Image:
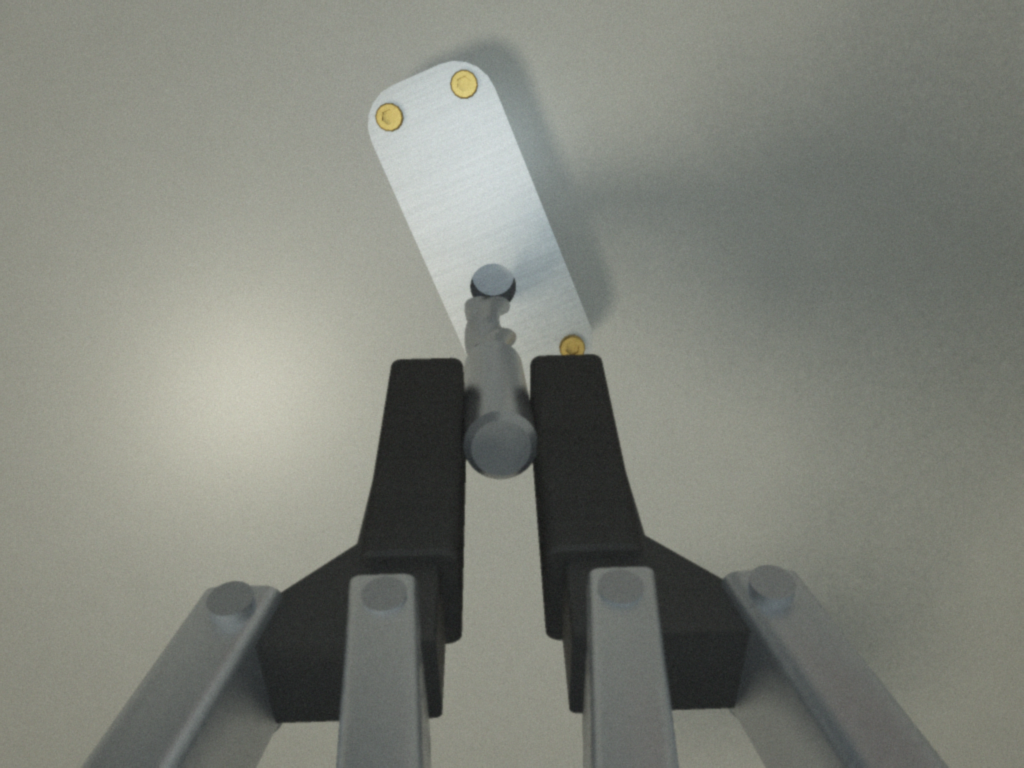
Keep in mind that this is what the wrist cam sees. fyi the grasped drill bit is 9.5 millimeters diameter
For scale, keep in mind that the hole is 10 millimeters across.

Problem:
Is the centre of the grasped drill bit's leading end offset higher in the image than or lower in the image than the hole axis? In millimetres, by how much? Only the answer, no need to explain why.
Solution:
Lower, 2.9 mm

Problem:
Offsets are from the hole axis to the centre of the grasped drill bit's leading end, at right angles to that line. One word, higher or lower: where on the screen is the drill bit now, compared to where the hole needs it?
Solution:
lower

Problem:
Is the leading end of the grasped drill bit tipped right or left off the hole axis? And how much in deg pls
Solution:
Left, 2 degrees

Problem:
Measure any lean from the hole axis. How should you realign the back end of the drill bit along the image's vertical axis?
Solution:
Tilt it up
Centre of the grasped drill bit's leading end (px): [487, 306]
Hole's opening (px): [493, 286]
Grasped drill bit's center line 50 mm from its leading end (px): [494, 383]
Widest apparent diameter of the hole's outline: 46 px
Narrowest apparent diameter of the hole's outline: 45 px
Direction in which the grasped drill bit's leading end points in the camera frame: [-0.05, -0.32, 0.95]
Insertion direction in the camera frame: [-0.02, -0.26, 0.97]

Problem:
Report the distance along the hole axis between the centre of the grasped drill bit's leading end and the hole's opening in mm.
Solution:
Unclear from nearly end-on: about 0 to 13 mm. A look from the side would settle it.
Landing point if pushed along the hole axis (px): [487, 300]
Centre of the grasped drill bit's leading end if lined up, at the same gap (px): [493, 292]
